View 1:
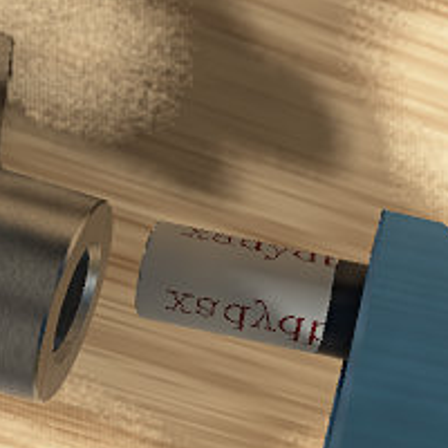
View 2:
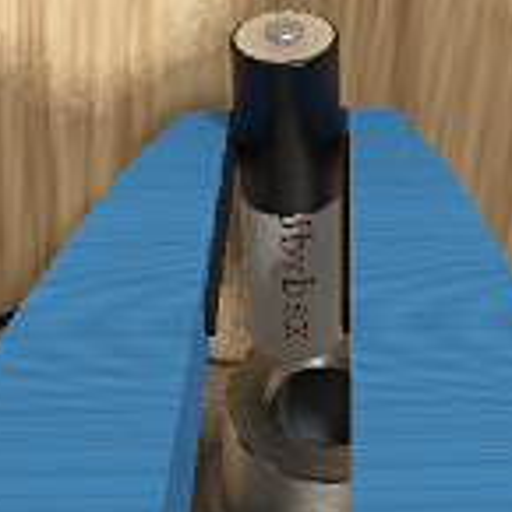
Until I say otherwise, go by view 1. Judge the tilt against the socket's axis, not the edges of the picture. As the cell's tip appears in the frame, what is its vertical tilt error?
Tip tilted down
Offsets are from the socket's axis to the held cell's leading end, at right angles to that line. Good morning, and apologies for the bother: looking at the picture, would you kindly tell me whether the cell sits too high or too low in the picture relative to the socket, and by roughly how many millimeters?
Too high, by 7.2 mm
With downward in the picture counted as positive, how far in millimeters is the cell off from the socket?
-7.2 mm
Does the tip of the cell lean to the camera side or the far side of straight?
It leans to the far side, by 3°.
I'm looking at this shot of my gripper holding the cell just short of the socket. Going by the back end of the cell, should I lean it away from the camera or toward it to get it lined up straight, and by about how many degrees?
Away from the camera, 3°
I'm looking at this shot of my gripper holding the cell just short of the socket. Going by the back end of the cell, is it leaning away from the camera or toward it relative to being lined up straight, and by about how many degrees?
Toward the camera, 3°
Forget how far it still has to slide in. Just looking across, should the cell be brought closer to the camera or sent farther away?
closer
